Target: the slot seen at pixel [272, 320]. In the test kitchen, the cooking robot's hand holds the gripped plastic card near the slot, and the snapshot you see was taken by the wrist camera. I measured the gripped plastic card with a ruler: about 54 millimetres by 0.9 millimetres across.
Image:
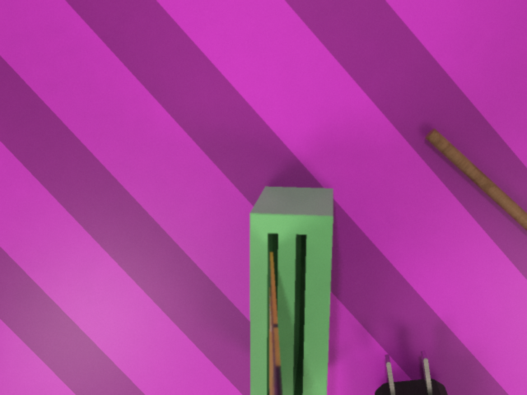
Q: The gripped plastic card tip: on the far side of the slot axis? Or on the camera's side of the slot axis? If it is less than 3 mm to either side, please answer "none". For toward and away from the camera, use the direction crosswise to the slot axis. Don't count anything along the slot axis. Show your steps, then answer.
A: Tip at [270, 335], slot at [272, 320]
Gap along the axis ≈ 2.0 mm
Pushed straight in, it lands at [271, 332]
Its miss has a component of 11.3 px away from the camera
Scale that way ≈ 2.95 px/mm
Offset = 11.3 / 2.95 = 3.8 mm
So: Far side
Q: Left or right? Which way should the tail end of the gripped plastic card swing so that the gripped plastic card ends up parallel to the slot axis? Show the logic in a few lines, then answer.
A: Tip at [270, 335]
20 mm back along its center line: [272, 371]
If it were straight, that would be at [262, 369]
The difference has a component of 9.5 px right
At about 3.7 px/mm, that's 9.5 / 3.7 = 2.6 mm
Its tail end leans asin(2.6 / 20) = 7° that way, so its tip points left
So: Left
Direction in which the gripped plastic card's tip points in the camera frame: [0.00, -0.25, 0.97]
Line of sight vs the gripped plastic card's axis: 28°
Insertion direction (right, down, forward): [0.13, -0.23, 0.96]
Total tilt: 7°
